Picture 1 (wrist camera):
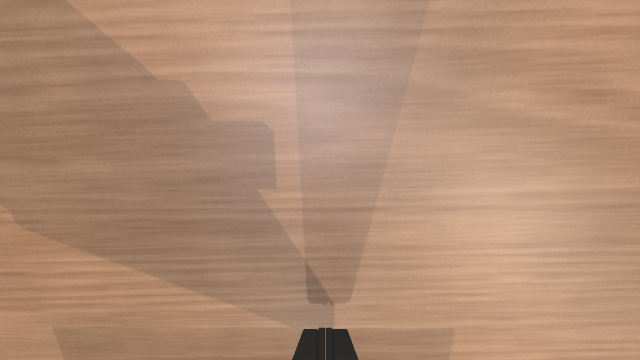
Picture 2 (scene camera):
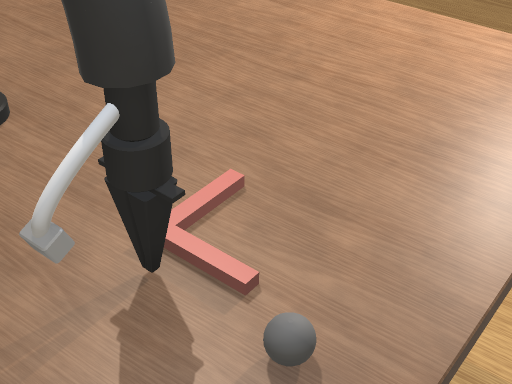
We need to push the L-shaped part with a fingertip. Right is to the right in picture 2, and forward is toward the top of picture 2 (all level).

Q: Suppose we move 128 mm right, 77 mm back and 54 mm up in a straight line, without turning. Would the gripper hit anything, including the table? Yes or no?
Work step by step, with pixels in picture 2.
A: Path of the gripper's tip: (151, 268) to (290, 284)
Height above the table: 6 mm to 60 mm
Nothing is in the way.
Answer: No
